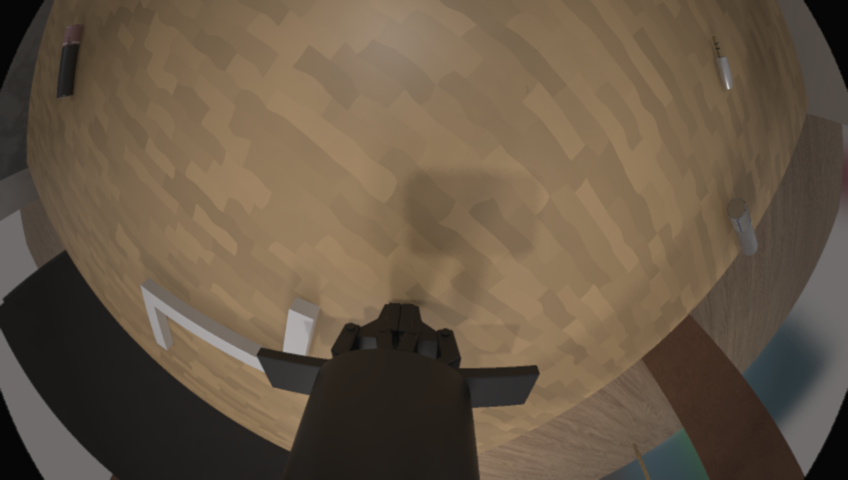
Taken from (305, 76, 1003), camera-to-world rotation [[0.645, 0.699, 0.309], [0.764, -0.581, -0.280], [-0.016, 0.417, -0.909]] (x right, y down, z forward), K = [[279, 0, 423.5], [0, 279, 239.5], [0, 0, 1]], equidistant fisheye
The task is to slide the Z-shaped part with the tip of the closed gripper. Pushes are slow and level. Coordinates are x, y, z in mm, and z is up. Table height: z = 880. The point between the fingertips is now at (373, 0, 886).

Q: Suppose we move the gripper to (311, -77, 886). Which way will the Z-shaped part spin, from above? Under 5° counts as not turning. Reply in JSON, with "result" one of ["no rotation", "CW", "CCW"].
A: {"result": "CCW"}
